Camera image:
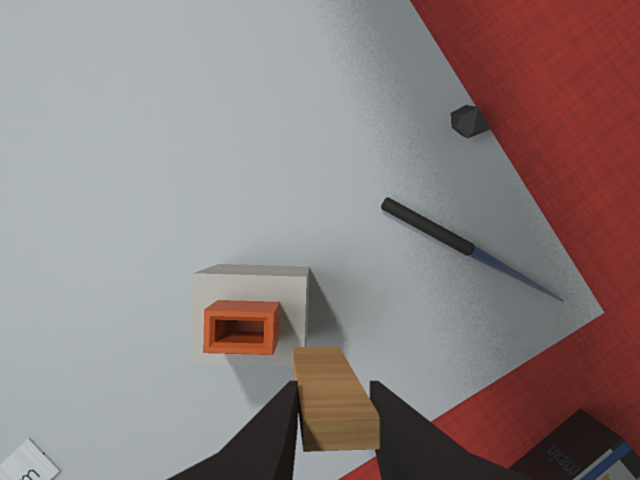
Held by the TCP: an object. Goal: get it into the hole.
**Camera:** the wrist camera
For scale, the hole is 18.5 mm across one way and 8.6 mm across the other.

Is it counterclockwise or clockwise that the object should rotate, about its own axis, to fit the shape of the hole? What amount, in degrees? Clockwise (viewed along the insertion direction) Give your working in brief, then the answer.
Across its tip, its midline runs from (292, 356) to (339, 355)
Matched to the hole, that would run from (292, 356) to (339, 356)
So it's rolled about 2° counterclockwise
So: Clockwise, 2°
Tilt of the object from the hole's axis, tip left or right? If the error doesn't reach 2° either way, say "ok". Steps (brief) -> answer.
Tip at (315, 356)
50 mm back along its center line: (330, 399)
If it were straight, that would be at (314, 403)
The difference has a component of 16.2 px right
At about 3.75 px/mm, that's 16.2 / 3.75 = 4.3 mm
Its rear end leans asin(4.3 / 50) = 5° that way, so its tip points left
So: Left
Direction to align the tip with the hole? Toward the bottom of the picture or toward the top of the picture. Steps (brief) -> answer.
Tip at (315, 356), hole at (238, 332)
Gap along the axis ≈ 4.8 mm
Pushed straight in, it lands at (315, 353)
Its miss has a component of 20.5 px toward the bottom of the picture
Scale that way ≈ 2.66 px/mm
Offset = 20.5 / 2.66 = 7.7 mm
So: Up
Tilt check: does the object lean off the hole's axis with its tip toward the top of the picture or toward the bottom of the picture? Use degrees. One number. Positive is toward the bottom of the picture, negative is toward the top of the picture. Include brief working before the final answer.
Tip at (315, 356)
50 mm back along its center line: (330, 399)
If it were straight, that would be at (314, 403)
The difference has a component of 3.6 px toward the top of the picture
At about 3.72 px/mm, that's 3.6 / 3.72 = 1.0 mm
Its rear end leans asin(1.0 / 50) = 1° that way, so its tip points toward the bottom of the picture
So: +1
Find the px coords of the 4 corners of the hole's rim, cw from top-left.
(214, 320), (263, 321), (263, 344), (213, 343)
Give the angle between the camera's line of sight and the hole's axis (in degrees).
15°
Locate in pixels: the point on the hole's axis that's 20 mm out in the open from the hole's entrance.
(229, 344)
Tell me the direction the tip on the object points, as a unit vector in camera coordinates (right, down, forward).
[-0.09, -0.01, 1.00]
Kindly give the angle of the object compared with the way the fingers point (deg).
5°
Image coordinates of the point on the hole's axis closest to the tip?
(236, 335)
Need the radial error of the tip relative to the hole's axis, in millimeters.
29.8 mm
